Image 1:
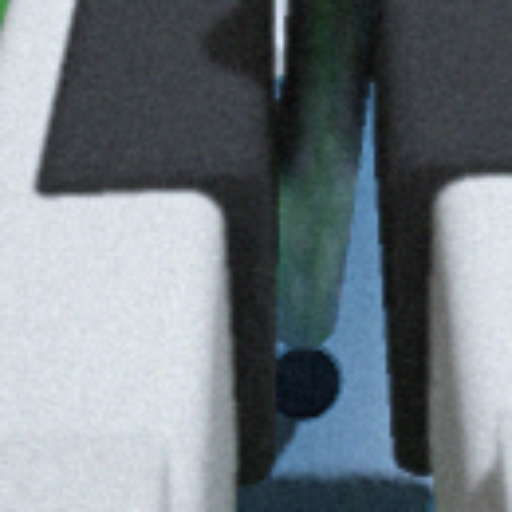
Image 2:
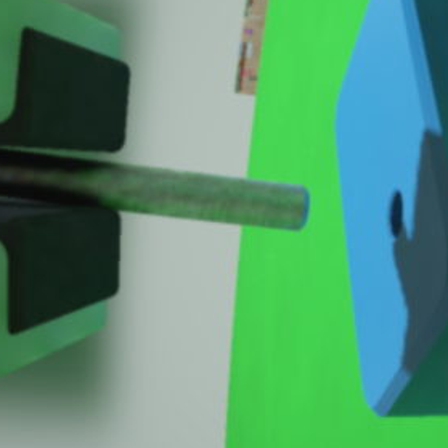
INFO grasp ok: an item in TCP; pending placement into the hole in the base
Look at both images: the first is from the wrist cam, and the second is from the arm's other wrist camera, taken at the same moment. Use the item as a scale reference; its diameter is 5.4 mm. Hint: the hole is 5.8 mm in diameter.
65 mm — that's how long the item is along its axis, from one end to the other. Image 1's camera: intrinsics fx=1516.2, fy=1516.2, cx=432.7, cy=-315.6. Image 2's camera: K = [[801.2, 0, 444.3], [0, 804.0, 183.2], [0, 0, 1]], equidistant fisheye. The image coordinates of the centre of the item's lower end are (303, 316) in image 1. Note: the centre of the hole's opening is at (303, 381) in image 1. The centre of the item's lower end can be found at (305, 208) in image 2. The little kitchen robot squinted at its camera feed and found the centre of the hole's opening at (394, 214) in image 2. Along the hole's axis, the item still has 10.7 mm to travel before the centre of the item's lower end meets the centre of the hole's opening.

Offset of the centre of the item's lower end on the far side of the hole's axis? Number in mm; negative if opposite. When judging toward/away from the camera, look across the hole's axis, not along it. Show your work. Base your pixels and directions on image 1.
Image 1: tip at (303, 316), hole at (303, 381)
Image 2: tip at (305, 208), hole at (394, 214)
Let g be the gap along the axis, d the offset away from image 1's camera, and s the offset to the right in image 1
s ≈ -0.1 mm
In image 1 it looks 4.4 mm out along the axis: 0.36 g + 0.93 d = 4.4
In image 2 it looks 10.4 mm out along the axis: 0.96 g + 0.29 d - 0.02 s = 10.4
Solving: g = 10.6 mm, d = 0.6 mm
Answer: 0.6

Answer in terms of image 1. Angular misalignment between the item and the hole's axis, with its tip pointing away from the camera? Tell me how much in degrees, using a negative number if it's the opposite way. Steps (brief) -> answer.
Tip at (303, 316)
30 mm back along its center line: (323, 111)
If it were straight, that would be at (303, 108)
The difference has a component of 3.0 px toward the camera
At about 14.61 px/mm, that's 3.0 / 14.61 = 0.2 mm
Its rear end leans asin(0.2 / 30) = 0° that way
Answer: 0

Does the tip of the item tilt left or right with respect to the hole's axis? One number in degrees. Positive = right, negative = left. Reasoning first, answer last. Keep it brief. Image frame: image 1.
Tip at (303, 316)
30 mm back along its center line: (323, 111)
If it were straight, that would be at (303, 108)
The difference has a component of 19.7 px right
At about 16.32 px/mm, that's 19.7 / 16.32 = 1.2 mm
Its rear end leans asin(1.2 / 30) = 2° that way, so its tip points left
Answer: -2
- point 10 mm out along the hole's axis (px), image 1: (303, 328)
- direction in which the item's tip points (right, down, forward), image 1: [-0.10, 0.71, 0.70]
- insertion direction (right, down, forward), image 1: [-0.06, 0.72, 0.70]
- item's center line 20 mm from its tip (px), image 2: (133, 188)
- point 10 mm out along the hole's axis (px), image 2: (312, 209)
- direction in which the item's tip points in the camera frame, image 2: [0.93, 0.12, 0.35]
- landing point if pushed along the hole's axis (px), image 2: (393, 214)
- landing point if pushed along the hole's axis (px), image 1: (302, 373)

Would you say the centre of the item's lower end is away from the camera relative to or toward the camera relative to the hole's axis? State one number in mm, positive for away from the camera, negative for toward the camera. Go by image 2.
0.6

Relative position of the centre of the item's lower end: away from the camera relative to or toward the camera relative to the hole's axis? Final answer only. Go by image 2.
away
